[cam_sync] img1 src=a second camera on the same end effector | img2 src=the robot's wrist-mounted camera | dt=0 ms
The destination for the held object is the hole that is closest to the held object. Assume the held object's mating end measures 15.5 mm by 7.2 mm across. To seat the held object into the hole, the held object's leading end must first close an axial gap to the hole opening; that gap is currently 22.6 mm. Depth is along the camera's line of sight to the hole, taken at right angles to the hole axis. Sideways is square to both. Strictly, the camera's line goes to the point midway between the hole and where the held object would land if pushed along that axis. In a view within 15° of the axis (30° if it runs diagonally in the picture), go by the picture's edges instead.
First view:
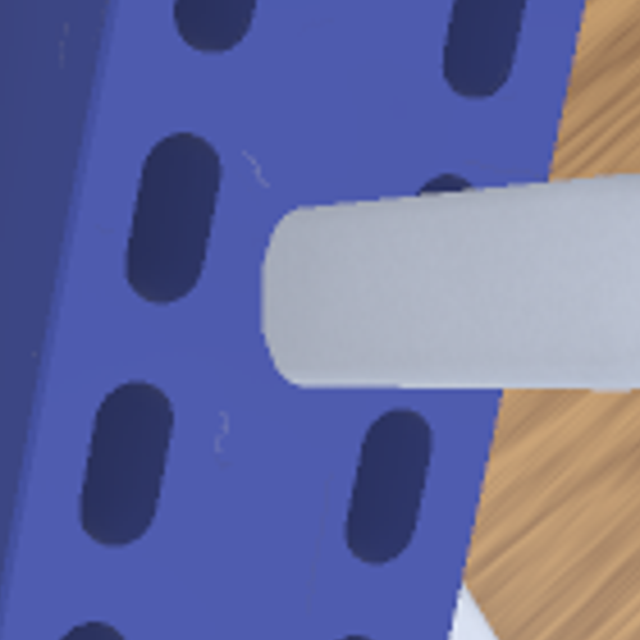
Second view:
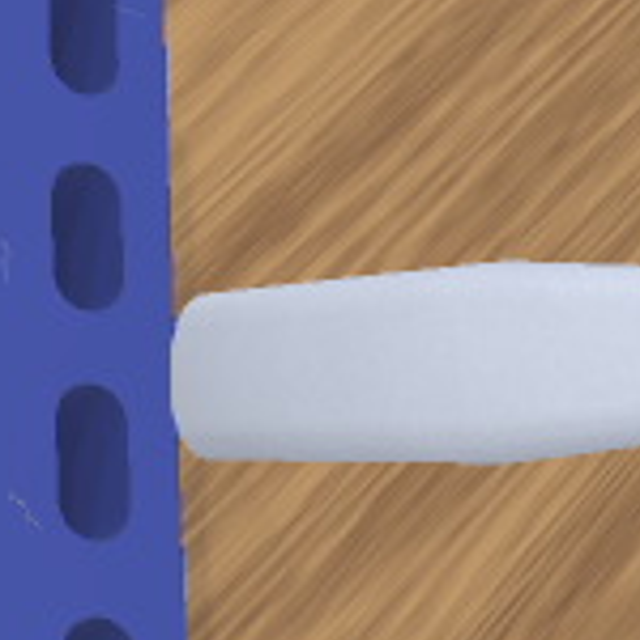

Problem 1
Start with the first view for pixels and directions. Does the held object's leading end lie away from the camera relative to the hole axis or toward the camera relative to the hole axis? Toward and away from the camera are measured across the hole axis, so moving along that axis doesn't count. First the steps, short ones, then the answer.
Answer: The first view: leading end at [284, 298], hole at [173, 218]
The second view: leading end at [191, 377], hole at [93, 461]
Let g be the gap along the axis, d the offset away from the first view's camera, and s the offset downward in the first view
s ≈ 2.2 mm
In the first view it looks 11.8 mm out along the axis: 0.44 g + 0.9 d - 0.01 s = 11.8
In the second view it looks 11.8 mm out along the axis: 0.52 g - 0.61 d + 0.6 s = 11.8
Solving: g = 22.6 mm, d = 2.1 mm
Answer: away
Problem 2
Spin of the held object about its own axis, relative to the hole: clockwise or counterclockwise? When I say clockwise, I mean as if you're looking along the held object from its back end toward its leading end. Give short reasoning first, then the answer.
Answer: Across its leading end, its midline runs from [284, 350] to [284, 245]
Matched to the hole, that would run from [280, 350] to [288, 245]
So it's rolled about 5° counterclockwise
Answer: counterclockwise
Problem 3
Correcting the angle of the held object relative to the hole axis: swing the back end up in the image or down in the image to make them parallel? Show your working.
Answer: Leading end at [284, 298]
30 mm back along its center line: [472, 289]
If it were straight, that would be at [452, 379]
The difference has a component of 90.2 px up in the image
At about 12.79 px/mm, that's 90.2 / 12.79 = 7.1 mm
Its back end leans asin(7.1 / 30) = 14° that way, so its leading end points down in the image
Answer: down
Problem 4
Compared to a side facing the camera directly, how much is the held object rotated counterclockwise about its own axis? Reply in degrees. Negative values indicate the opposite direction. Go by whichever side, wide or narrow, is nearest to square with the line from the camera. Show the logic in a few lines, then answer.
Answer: Across its leading end, its midline runs from [284, 350] to [284, 245]
Square to the camera, that would run from [286, 350] to [281, 245]
So it's rolled about 3° clockwise
Answer: -3
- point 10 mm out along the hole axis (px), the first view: [216, 238]
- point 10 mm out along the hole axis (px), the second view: [140, 438]
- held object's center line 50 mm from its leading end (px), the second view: [505, 362]
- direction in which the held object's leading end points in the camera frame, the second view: [-0.53, 0.00, 0.85]
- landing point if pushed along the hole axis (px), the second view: [80, 434]
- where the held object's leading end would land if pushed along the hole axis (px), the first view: [181, 247]
